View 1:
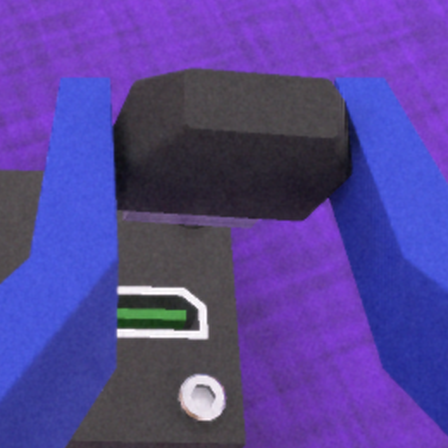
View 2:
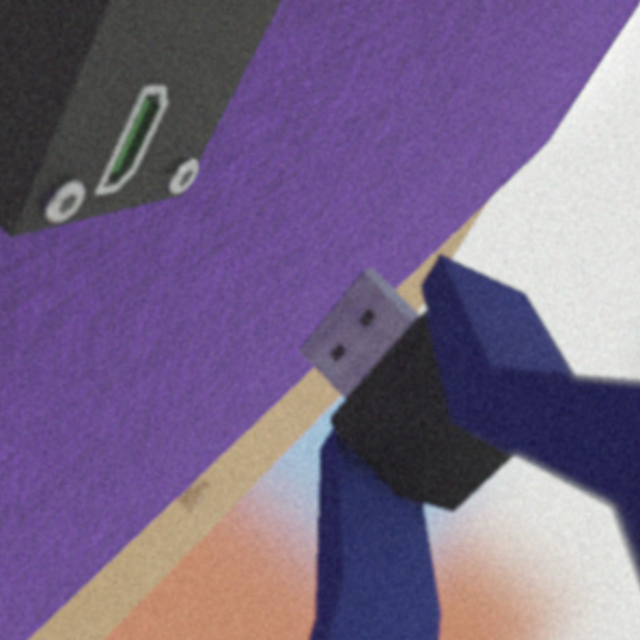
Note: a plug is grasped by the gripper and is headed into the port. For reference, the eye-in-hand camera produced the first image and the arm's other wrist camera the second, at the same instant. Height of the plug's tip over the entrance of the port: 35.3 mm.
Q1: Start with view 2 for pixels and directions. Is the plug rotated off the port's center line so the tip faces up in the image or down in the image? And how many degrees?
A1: Up, 7 deg

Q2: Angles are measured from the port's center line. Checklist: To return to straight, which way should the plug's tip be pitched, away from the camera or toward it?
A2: The tip should be pitched 3° toward the camera.

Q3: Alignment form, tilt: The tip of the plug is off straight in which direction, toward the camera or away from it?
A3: The tip is off straight by 3° away from the camera.

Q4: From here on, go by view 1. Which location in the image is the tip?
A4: [186, 205]

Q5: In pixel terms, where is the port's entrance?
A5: [145, 312]

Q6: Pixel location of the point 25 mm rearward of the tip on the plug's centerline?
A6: [252, 114]

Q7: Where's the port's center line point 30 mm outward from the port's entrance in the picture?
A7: [174, 221]

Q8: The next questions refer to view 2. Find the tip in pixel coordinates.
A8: [337, 307]

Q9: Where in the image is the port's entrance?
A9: [134, 140]

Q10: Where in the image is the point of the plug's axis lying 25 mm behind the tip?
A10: [480, 455]

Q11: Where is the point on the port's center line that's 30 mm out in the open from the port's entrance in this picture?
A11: [308, 278]

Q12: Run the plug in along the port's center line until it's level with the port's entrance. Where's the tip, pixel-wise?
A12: [131, 144]

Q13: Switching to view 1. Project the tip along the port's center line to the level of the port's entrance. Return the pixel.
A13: [150, 315]

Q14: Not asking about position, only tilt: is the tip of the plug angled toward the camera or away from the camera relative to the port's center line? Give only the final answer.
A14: Away

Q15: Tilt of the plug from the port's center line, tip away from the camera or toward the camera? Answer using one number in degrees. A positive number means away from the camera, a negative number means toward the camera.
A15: +4
